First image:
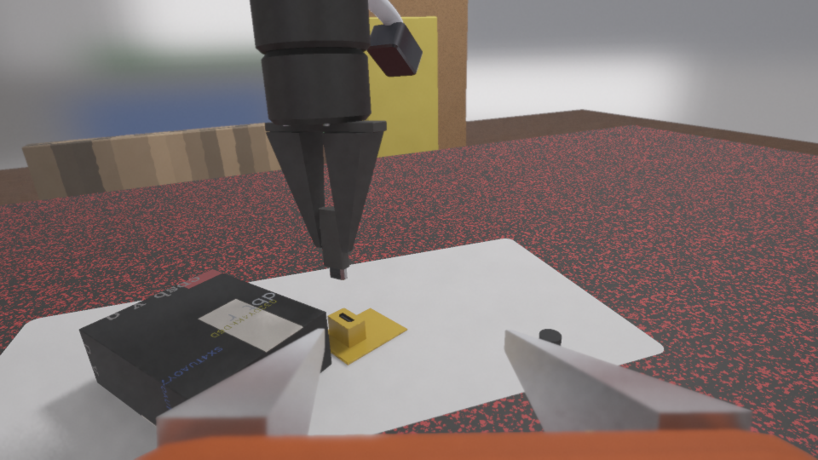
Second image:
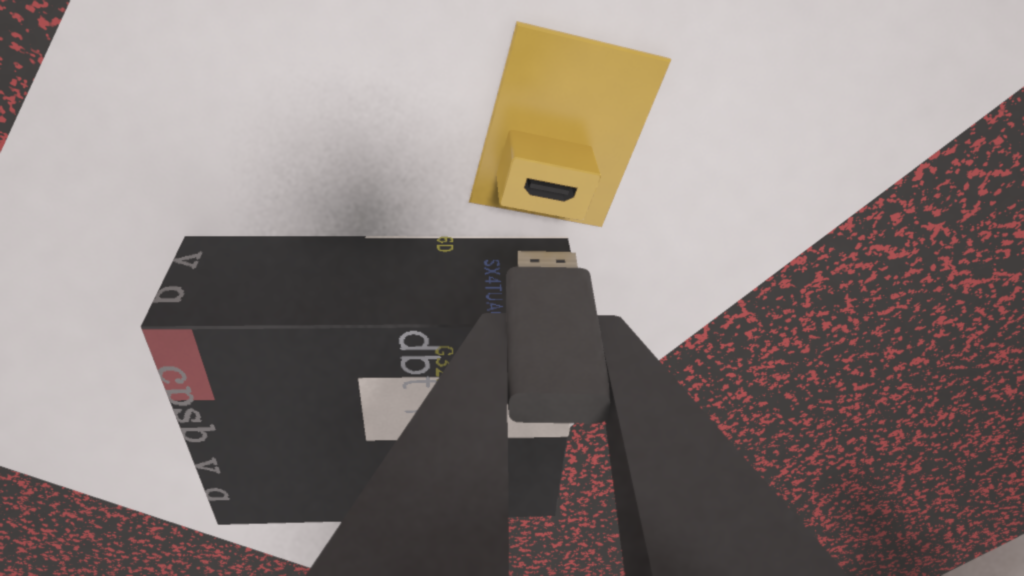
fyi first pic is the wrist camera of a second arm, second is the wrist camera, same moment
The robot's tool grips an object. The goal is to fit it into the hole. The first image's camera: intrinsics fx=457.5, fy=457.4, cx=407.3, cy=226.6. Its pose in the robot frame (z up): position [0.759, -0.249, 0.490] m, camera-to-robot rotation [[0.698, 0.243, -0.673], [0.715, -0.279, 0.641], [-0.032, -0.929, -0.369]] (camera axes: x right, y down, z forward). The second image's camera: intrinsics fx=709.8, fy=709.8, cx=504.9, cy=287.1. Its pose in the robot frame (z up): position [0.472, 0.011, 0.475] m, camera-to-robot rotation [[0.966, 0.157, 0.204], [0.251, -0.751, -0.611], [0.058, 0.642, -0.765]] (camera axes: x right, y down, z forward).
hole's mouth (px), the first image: x=345, y=317
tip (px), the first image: x=337, y=278
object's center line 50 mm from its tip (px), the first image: x=331, y=209
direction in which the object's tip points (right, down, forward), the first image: [0.04, 0.96, 0.28]
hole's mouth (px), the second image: x=549, y=190
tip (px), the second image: x=546, y=258
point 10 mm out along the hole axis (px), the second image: x=553, y=210
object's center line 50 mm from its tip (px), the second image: x=558, y=406
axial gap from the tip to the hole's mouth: 31.3 mm
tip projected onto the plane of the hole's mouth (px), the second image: x=534, y=190
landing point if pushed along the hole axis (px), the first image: x=341, y=316

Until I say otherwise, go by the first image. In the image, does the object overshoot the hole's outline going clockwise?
No.

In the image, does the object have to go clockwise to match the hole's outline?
Yes.

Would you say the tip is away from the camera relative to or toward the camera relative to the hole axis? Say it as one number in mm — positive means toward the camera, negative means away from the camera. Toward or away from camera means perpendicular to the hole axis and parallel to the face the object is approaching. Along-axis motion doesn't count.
-3.0

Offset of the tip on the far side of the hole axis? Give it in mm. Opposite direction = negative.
+3.0

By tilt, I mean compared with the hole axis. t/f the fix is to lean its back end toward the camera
true

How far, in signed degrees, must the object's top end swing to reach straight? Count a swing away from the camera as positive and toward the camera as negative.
-5.3°

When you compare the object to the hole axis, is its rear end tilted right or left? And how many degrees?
right, 0.3°

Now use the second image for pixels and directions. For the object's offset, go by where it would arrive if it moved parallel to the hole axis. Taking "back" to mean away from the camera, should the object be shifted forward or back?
back

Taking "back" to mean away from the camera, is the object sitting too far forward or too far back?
too far forward

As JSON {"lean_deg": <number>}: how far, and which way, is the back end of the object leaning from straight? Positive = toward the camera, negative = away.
{"lean_deg": 4.7}

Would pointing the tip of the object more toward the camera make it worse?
No

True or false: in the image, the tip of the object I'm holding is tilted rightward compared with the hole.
True
